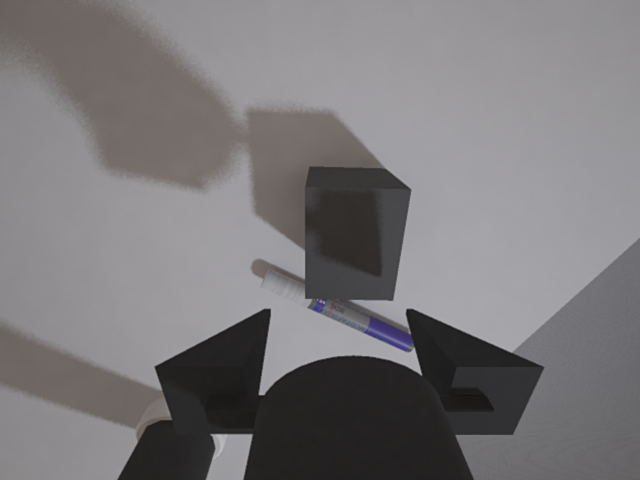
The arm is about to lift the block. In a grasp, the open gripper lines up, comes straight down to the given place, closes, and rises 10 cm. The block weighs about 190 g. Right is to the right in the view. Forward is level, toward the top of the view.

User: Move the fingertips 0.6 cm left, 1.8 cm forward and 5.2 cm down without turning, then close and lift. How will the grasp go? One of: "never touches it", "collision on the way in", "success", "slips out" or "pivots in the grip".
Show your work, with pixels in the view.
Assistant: Open fingertips: [272, 238] and [378, 239]
Their height above the table: 2.6 cm
Way in: a finger hits the block at [389, 259].
Answer: collision on the way in

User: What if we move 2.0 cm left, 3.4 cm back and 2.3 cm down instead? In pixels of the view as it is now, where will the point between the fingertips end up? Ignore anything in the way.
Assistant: [304, 330]

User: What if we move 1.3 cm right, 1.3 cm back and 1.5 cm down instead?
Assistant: [358, 311]

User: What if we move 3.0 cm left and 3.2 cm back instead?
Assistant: [283, 357]

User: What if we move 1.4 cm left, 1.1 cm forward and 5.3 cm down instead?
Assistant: [313, 247]

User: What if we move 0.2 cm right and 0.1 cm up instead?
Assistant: [342, 311]

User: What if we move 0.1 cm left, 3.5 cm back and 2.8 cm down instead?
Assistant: [332, 326]

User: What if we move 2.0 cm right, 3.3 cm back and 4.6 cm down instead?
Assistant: [361, 306]

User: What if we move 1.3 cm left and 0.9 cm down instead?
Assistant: [313, 300]
